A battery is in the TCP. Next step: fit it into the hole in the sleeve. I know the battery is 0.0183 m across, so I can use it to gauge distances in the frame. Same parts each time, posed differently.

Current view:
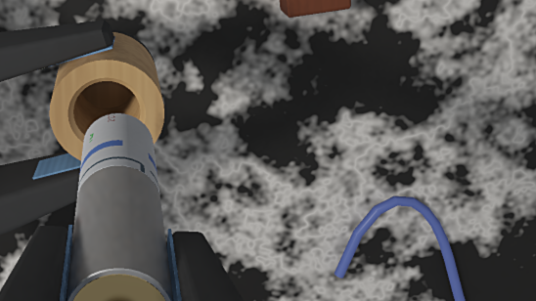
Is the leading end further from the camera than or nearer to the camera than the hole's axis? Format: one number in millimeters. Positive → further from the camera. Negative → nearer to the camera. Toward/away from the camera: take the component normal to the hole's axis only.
-2

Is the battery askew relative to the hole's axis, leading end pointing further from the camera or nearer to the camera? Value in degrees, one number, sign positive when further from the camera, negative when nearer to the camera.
0
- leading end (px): x=118, y=145
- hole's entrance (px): x=106, y=114
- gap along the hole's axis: 26 mm

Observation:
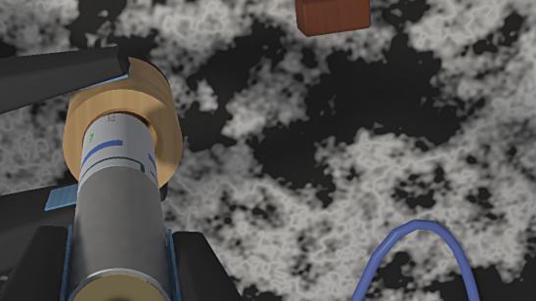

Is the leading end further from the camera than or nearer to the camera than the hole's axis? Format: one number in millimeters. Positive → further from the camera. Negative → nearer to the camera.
-8

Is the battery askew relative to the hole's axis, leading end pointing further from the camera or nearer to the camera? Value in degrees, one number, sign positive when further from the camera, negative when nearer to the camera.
0
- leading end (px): x=118, y=145
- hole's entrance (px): x=122, y=145
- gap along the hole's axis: 16 mm

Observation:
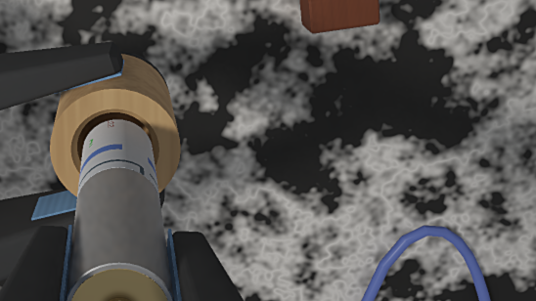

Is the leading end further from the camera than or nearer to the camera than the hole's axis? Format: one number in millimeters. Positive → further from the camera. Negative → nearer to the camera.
0

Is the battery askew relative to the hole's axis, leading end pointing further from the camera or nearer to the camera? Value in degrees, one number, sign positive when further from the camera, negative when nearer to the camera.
2
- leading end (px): x=117, y=151
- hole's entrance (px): x=115, y=150
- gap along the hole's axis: 2 mm

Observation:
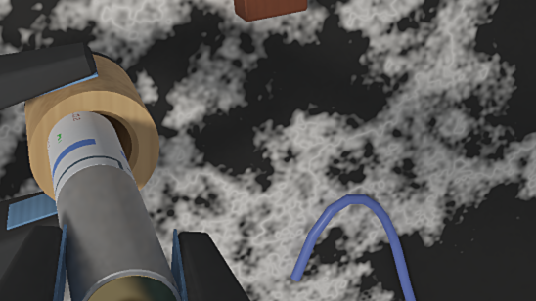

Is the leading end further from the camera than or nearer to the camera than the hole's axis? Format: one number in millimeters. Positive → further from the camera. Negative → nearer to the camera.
-4

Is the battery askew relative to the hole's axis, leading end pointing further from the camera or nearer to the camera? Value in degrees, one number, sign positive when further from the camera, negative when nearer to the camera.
0
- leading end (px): x=82, y=143
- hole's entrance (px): x=95, y=152
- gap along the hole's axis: 0 mm

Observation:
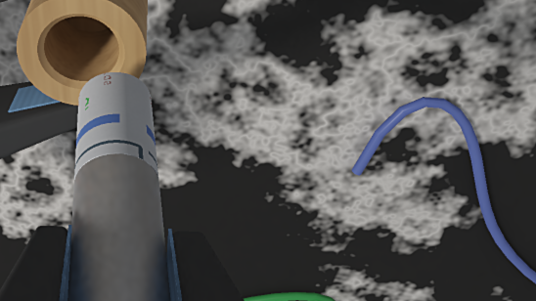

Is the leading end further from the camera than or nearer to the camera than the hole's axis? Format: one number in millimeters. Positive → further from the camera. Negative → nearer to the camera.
5

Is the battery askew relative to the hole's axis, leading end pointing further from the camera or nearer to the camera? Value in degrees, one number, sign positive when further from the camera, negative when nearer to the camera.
-2
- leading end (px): x=114, y=100
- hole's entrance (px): x=80, y=52
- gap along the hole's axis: 12 mm

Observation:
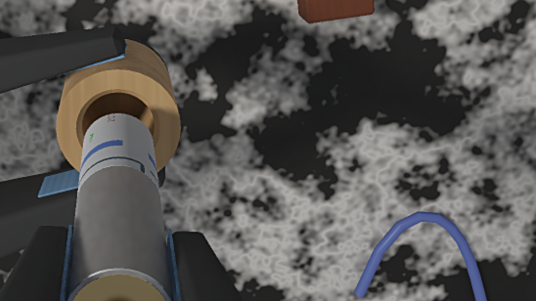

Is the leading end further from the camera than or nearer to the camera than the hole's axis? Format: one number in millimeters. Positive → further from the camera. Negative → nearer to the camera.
0

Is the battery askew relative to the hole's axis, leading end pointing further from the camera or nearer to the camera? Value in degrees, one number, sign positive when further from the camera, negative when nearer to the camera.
0
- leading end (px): x=118, y=145
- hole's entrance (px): x=118, y=128
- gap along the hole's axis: 11 mm

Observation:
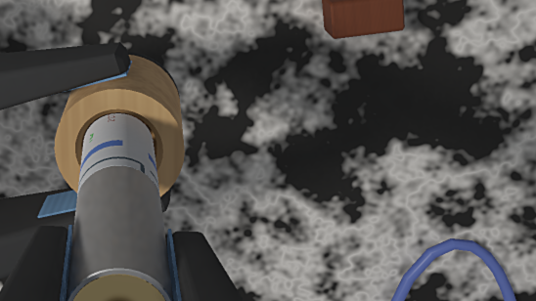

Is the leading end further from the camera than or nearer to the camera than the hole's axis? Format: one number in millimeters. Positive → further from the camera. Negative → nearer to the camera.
-2
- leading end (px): x=118, y=145
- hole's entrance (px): x=118, y=150
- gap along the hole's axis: 2 mm

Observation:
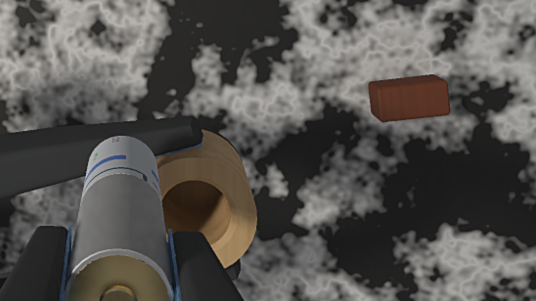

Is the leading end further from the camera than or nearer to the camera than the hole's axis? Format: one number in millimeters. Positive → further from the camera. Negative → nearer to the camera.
-17
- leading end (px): x=122, y=169
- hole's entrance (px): x=195, y=216
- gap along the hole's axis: 15 mm
